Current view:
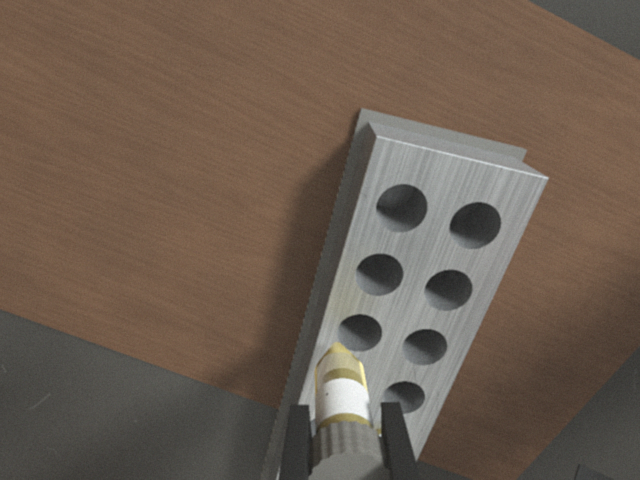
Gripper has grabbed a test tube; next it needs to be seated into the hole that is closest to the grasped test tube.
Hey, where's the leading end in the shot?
(336,346)
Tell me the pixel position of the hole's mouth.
(359,333)
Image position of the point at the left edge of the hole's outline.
(336,334)
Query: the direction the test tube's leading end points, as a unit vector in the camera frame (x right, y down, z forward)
[0.00, -0.36, 0.93]
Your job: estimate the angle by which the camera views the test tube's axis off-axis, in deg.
35°
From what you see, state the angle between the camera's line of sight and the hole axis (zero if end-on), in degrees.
36°
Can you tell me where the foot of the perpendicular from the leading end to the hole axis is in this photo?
(360,345)
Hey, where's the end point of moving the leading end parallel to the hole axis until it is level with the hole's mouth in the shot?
(336,335)
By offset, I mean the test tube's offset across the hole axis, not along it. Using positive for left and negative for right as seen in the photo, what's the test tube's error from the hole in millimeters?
+9.5 mm
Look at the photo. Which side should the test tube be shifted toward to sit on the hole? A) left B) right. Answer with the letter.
B
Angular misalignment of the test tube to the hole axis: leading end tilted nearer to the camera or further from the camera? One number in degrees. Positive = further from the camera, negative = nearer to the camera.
2
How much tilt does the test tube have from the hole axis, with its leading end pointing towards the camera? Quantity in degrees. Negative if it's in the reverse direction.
-2
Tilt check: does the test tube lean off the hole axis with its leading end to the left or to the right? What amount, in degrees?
Left, 2°
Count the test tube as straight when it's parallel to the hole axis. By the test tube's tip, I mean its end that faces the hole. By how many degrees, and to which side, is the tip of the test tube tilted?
2° to the left
